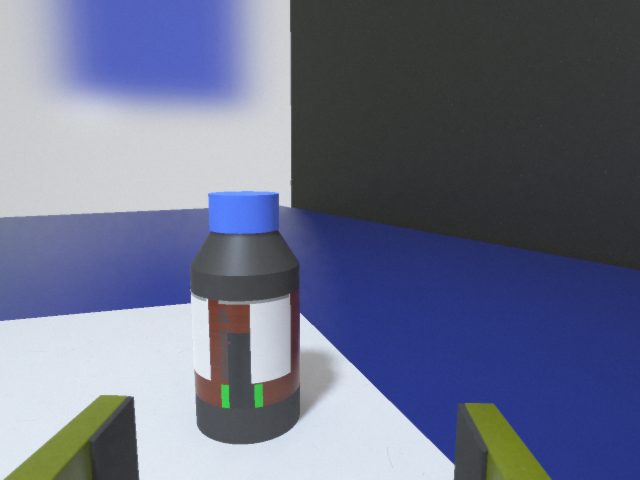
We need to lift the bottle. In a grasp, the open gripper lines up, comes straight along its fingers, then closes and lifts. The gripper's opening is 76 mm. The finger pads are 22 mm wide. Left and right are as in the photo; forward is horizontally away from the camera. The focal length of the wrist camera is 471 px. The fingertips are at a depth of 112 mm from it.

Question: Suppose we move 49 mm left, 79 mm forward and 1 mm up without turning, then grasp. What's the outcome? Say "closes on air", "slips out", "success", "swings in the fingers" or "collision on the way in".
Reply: collision on the way in

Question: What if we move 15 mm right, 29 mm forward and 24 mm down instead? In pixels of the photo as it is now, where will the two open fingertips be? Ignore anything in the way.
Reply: (224, 455) and (472, 462)
